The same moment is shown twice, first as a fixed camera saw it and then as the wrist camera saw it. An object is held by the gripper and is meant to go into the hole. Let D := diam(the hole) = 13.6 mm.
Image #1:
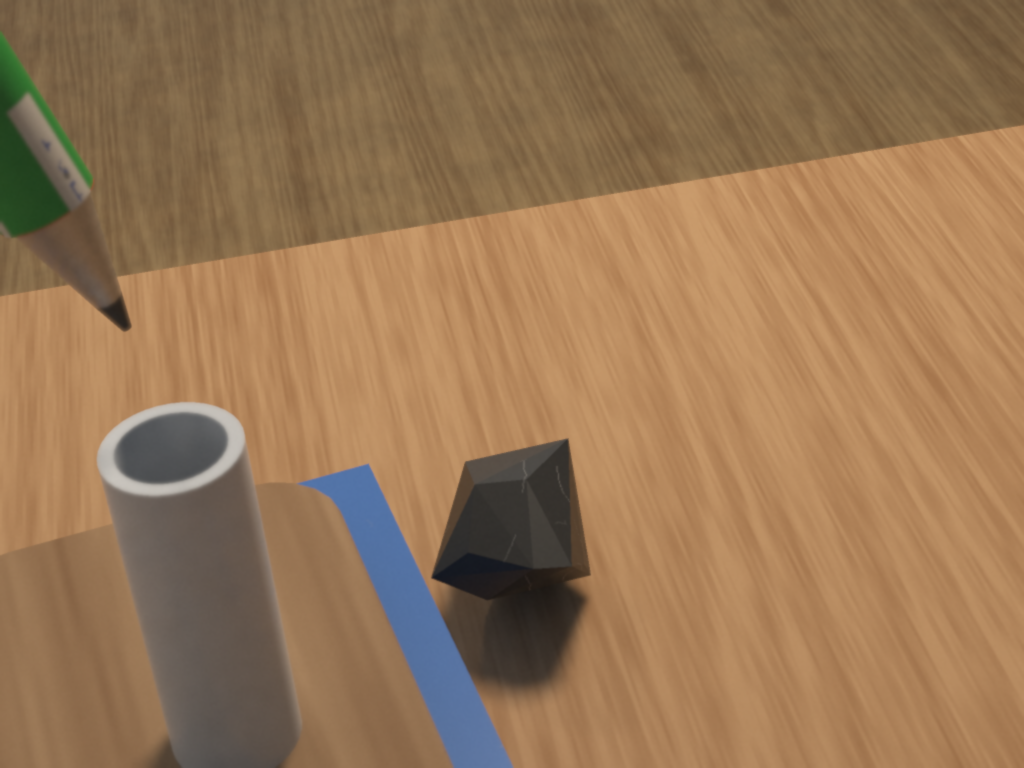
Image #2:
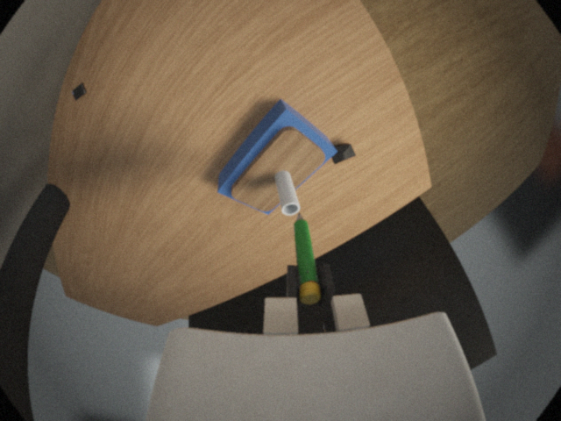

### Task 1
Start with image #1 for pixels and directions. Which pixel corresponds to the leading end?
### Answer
(127, 328)
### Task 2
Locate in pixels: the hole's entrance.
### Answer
(171, 447)
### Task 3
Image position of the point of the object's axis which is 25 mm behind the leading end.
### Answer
(14, 156)
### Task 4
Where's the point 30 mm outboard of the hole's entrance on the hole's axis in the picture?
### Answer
(121, 232)
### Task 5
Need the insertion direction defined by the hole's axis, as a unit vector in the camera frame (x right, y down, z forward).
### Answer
[0.07, 0.80, 0.60]
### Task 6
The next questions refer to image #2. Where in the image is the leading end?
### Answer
(299, 213)
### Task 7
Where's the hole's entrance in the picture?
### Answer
(291, 209)
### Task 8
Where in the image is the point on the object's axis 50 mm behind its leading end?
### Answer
(304, 252)
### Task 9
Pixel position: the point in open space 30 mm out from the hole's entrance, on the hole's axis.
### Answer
(297, 235)
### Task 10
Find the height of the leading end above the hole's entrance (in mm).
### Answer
12.1 mm
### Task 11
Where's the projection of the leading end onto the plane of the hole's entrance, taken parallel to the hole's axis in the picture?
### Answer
(296, 203)
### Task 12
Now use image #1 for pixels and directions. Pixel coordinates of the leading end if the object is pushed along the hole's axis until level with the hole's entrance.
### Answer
(146, 409)
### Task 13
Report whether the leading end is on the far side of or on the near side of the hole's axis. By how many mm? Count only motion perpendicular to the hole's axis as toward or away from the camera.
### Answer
far side, 8.6 mm
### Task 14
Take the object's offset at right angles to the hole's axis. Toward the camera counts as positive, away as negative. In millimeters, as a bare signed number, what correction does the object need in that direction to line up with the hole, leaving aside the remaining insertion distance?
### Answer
8.6
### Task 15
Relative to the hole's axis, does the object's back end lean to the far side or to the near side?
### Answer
far side
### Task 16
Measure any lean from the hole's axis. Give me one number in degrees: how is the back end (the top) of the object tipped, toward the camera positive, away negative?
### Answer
-6°
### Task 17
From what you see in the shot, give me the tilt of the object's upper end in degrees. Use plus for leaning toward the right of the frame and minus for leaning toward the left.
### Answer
-18°
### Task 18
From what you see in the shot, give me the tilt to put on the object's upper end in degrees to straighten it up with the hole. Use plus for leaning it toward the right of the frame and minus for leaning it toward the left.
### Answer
18°
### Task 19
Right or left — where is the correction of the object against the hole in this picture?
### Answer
Right
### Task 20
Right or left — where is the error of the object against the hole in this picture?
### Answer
Left
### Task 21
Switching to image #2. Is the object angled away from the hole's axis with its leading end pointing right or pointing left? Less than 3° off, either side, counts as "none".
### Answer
right
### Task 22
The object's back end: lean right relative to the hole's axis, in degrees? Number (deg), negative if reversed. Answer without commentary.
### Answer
-5
